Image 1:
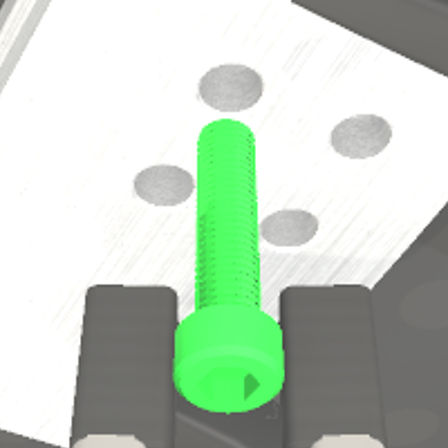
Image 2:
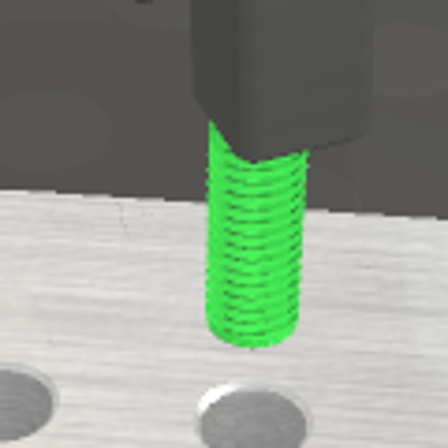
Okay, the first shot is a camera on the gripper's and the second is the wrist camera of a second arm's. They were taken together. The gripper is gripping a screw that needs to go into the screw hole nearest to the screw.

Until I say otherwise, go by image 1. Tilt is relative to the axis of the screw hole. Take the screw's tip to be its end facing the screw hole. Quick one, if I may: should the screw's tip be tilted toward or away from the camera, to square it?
Toward
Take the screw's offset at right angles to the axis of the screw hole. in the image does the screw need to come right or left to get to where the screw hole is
right
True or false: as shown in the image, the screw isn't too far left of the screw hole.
False
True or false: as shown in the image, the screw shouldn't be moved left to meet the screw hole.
True
